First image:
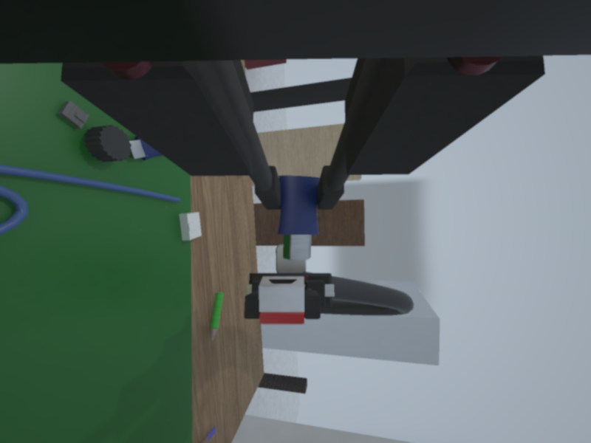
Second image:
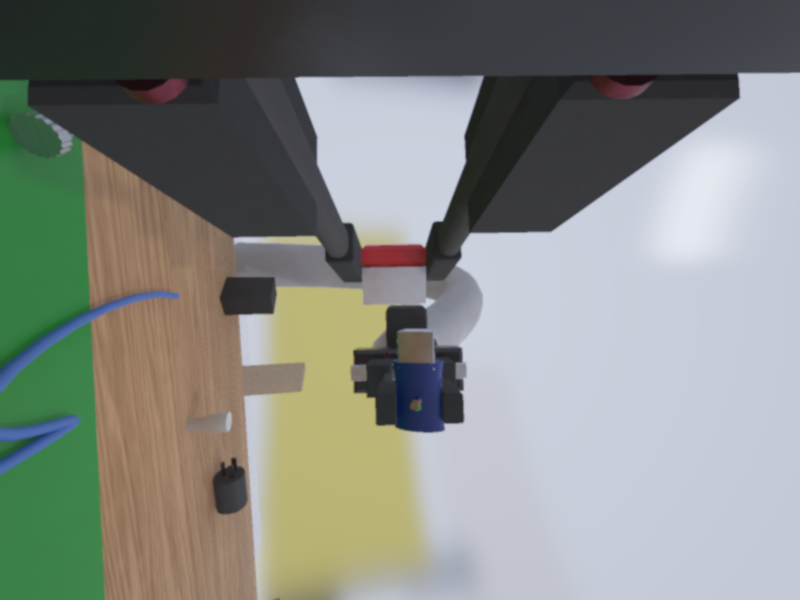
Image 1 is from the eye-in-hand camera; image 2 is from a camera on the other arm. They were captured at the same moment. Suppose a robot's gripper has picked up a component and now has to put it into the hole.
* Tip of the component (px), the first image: (298, 258)
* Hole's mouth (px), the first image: (282, 281)
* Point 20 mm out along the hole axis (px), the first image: (281, 248)
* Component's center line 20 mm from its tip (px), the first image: (298, 224)
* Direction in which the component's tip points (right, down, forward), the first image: [-0.02, 1.00, 0.04]
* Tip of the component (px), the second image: (415, 330)
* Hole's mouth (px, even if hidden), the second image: (394, 300)
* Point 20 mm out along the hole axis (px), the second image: (395, 344)
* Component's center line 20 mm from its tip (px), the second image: (417, 373)
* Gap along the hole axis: 14.9 mm
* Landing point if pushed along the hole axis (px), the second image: (415, 298)
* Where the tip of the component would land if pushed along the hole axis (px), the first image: (298, 283)
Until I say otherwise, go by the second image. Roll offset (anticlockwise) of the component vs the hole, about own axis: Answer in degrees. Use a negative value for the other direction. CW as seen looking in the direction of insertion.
14
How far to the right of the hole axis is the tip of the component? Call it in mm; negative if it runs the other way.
9.3
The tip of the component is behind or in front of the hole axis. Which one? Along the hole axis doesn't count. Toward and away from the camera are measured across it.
Behind
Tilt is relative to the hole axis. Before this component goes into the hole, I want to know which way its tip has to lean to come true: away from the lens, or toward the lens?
Toward the lens
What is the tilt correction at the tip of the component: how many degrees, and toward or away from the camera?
6° toward the camera
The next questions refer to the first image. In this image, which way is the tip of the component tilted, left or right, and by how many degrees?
Left, 2 degrees
